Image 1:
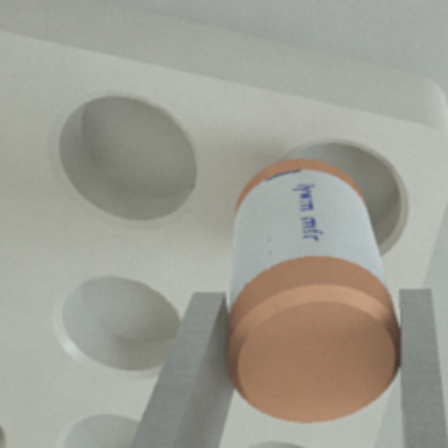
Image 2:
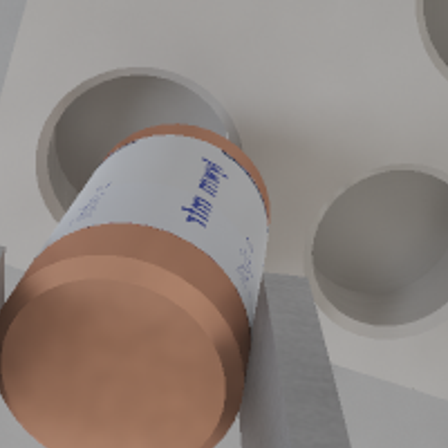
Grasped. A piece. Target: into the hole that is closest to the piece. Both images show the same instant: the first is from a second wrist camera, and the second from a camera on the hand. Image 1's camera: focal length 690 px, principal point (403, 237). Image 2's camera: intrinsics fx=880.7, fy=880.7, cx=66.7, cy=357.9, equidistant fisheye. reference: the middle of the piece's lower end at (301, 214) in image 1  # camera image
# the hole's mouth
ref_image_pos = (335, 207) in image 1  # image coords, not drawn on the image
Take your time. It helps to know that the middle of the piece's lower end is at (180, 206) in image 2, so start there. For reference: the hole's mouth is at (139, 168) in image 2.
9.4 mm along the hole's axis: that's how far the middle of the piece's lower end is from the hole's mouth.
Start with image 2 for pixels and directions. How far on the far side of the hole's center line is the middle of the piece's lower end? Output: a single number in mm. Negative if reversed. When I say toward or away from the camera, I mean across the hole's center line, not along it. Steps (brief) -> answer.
Image 2: leading end at (180, 206), hole at (139, 168)
Image 1: leading end at (301, 214), hole at (335, 207)
Let g be the gap along the axis, d the offset away from image 2's camera, and s the offset to the right in image 2
s ≈ 7.2 mm
In image 2 it looks 6.5 mm out along the axis: 0.35 g + 0.93 d - 0.06 s = 6.5
In image 1 it looks 3.2 mm out along the axis: 0.47 g - 0.84 d + 0.29 s = 3.2
Solving: g = 9.4 mm, d = 3.9 mm
=> 3.9

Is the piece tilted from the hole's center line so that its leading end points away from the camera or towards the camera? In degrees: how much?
Away, 2°

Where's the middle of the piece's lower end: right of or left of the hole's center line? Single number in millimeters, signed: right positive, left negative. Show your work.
Leading end at (180, 206), hole at (139, 168)
Gap along the axis ≈ 9.4 mm
Pushed straight in, it lands at (179, 187)
Its miss has a component of 39.0 px right
Scale that way ≈ 5.45 px/mm
Offset = 39.0 / 5.45 = 7.2 mm
=> 7.2
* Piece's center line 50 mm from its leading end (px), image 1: (315, 340)
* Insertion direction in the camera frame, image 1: [0.00, -0.50, 0.87]
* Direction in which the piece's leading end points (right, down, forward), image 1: [-0.18, -0.50, 0.85]
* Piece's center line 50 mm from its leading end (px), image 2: (122, 352)
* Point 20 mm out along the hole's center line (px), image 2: (138, 211)
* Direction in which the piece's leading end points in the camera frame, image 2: [0.26, -0.51, 0.82]
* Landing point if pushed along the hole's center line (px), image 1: (305, 197)
